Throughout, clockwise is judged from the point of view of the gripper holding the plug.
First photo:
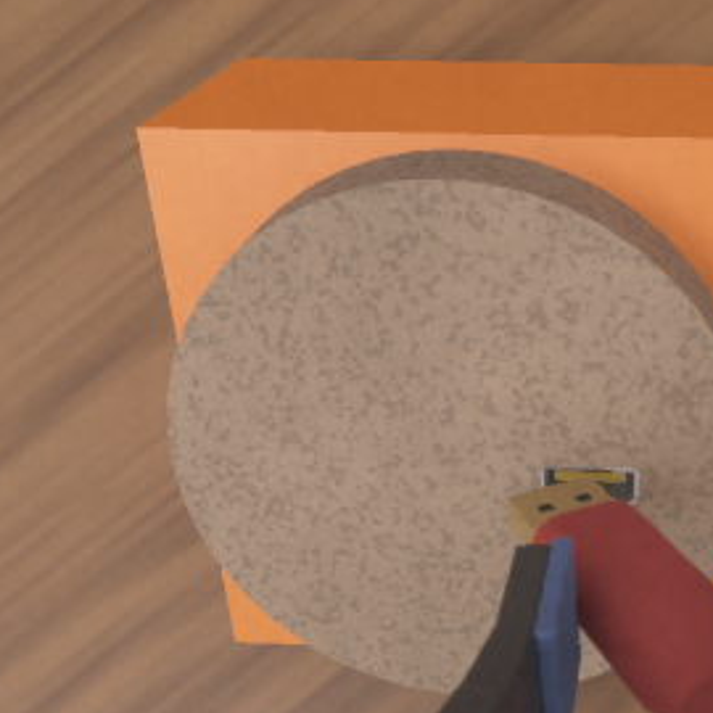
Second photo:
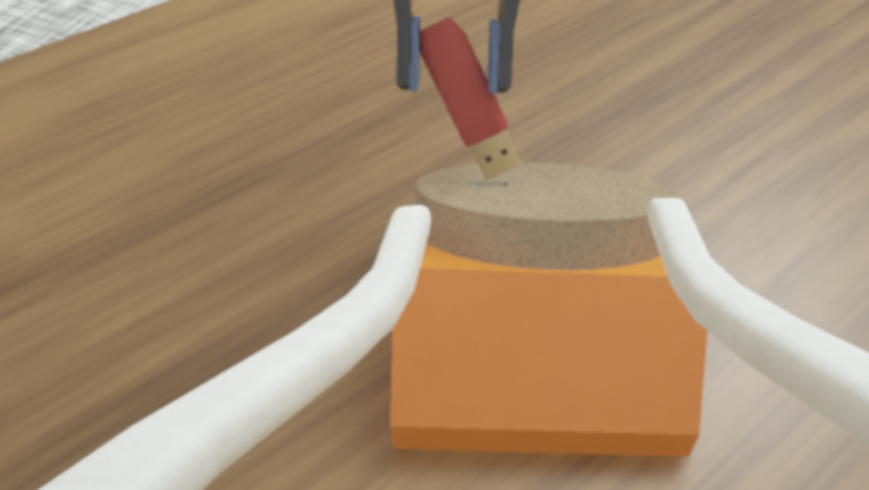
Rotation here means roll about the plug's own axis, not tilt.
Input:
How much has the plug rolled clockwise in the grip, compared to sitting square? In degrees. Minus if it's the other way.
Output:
-1
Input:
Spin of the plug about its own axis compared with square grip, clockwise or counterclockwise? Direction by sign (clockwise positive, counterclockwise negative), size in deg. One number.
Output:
-1
